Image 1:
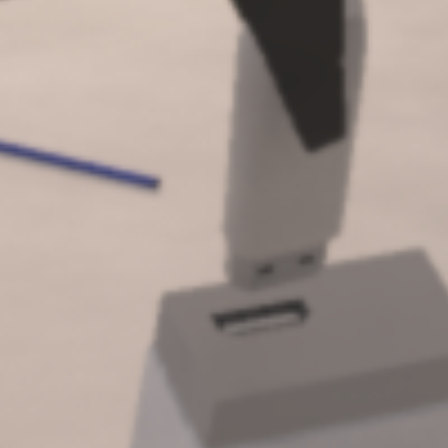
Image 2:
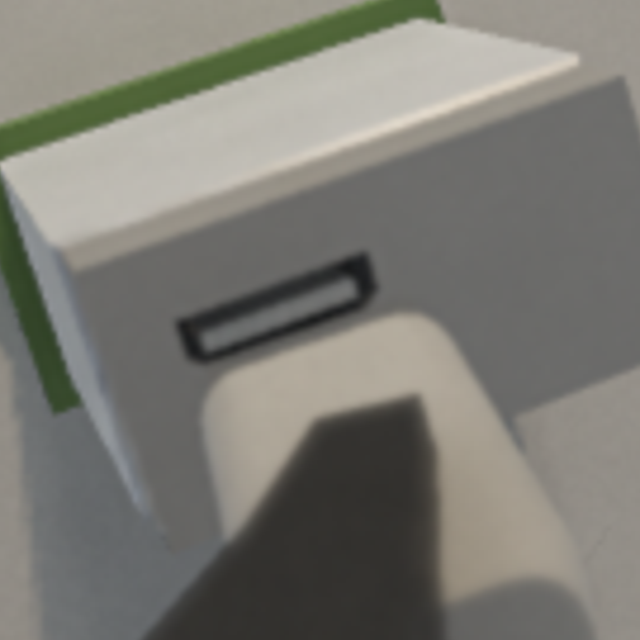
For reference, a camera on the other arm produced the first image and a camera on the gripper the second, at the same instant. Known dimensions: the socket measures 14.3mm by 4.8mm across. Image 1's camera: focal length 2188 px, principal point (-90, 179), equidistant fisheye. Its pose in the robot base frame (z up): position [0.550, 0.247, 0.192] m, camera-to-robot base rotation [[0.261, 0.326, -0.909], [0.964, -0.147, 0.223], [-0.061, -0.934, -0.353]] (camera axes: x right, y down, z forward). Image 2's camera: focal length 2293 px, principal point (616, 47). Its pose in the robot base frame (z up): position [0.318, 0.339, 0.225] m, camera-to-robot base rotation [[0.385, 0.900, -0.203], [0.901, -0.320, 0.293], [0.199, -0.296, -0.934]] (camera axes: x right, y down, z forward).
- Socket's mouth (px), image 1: (262, 318)
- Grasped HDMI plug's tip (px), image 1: (277, 273)
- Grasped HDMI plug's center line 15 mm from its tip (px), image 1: (285, 199)
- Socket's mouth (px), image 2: (282, 316)
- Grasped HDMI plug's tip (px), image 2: (317, 359)
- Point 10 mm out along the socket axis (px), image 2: (311, 343)
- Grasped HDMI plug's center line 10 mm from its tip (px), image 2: (335, 407)
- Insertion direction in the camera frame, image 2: [-0.33, -0.07, 0.94]
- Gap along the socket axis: 10.0 mm
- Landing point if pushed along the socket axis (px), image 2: (287, 331)
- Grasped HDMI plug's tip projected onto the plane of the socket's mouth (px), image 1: (266, 324)
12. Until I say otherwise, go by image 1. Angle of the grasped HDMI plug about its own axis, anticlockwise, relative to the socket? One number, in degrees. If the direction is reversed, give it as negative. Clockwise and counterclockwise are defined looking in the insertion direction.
0.0
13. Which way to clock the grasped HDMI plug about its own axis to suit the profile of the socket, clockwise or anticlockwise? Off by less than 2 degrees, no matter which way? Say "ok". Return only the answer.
ok
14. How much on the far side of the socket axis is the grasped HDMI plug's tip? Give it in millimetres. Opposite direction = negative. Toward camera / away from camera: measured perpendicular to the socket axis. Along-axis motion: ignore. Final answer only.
-1.0
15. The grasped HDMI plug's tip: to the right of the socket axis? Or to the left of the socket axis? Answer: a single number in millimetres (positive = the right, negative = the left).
0.6
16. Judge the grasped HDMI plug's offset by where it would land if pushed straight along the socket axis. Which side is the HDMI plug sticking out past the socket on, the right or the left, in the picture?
right
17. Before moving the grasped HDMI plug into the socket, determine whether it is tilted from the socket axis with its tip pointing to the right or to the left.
Right
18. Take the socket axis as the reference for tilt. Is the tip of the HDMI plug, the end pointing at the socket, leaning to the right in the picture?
Yes
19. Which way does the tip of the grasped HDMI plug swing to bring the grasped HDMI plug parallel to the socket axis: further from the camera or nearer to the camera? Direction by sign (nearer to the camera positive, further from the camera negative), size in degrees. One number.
6.5
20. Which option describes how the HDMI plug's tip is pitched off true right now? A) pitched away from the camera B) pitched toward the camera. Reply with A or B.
A
